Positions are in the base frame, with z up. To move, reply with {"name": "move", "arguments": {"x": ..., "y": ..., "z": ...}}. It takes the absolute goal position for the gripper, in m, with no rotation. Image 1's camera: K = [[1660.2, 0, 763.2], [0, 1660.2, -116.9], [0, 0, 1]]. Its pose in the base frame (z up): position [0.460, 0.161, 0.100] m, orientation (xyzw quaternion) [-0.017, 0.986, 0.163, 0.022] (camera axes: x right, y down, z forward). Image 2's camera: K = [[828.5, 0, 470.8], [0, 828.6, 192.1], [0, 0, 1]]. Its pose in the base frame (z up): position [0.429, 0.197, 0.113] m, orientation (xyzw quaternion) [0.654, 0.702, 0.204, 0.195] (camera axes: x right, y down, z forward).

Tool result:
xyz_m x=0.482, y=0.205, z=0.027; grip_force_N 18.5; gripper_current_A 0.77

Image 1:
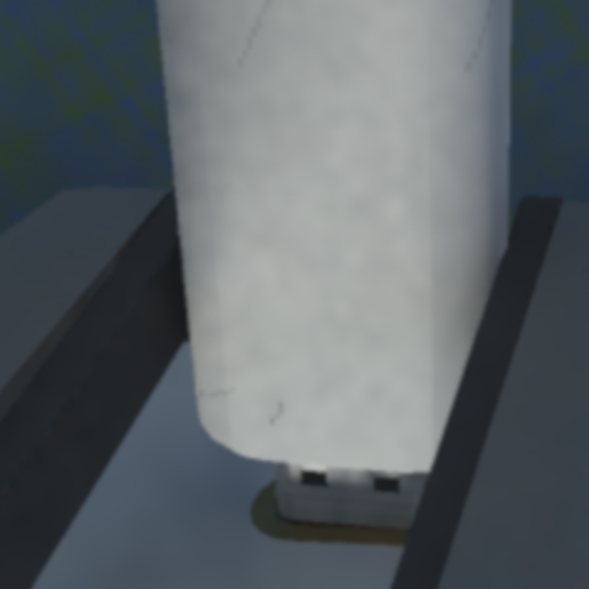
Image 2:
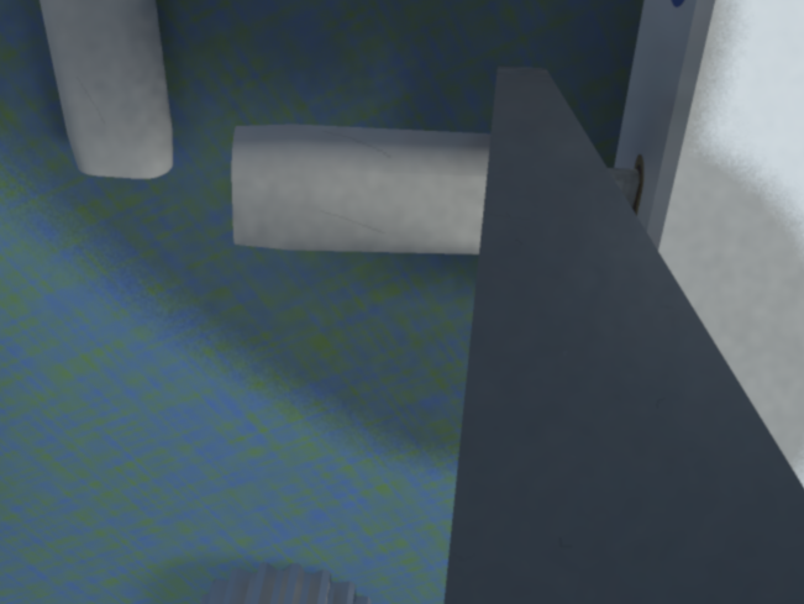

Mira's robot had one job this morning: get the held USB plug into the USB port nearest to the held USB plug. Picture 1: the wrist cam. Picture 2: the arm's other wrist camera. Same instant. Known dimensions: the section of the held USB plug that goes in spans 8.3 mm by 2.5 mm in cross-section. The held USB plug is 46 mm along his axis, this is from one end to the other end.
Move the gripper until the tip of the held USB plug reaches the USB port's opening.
{"name": "move", "arguments": {"x": 0.482, "y": 0.205, "z": 0.026}}
